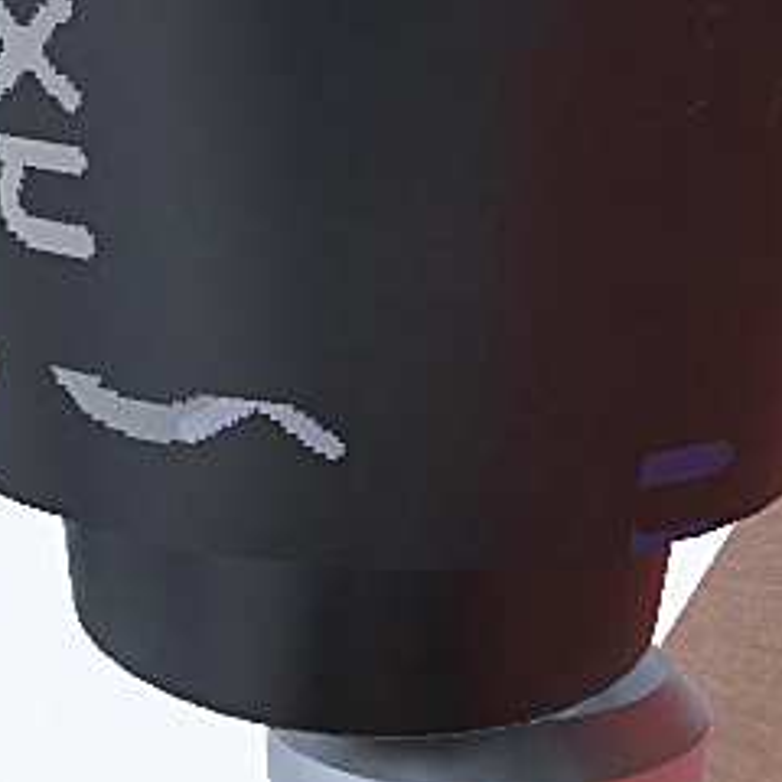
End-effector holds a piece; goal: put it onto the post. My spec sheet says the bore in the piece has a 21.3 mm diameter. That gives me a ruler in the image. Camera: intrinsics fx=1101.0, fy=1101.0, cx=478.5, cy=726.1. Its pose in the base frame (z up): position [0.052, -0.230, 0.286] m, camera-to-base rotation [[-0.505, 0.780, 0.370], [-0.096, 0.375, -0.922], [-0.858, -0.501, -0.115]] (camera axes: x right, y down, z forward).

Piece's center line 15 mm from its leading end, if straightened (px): [364, 216]

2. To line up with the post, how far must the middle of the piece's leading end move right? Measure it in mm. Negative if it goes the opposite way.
+5

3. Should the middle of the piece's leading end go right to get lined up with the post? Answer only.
Yes
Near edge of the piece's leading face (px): [353, 742]
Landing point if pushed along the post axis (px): [374, 640]
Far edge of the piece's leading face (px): [385, 484]

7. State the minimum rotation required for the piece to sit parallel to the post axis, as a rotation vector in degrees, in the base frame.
[5, 5, 9]

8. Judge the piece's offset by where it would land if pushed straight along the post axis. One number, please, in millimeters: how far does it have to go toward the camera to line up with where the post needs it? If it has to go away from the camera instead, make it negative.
+2 mm

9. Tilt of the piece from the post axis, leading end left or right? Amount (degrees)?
4° left

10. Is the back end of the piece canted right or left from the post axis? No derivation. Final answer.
Right

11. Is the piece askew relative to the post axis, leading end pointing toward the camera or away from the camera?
Away

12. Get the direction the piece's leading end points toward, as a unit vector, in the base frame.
[0.90, -0.17, -0.41]
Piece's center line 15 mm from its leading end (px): [387, 221]
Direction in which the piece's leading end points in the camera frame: [-0.09, 0.84, 0.54]

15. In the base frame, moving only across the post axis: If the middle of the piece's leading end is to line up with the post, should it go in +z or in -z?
-z
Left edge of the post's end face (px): [309, 655]
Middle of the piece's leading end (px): [373, 585]
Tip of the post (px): [489, 655]

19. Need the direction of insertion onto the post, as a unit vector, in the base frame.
[0.87, 0.00, -0.50]
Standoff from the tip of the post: 3 mm
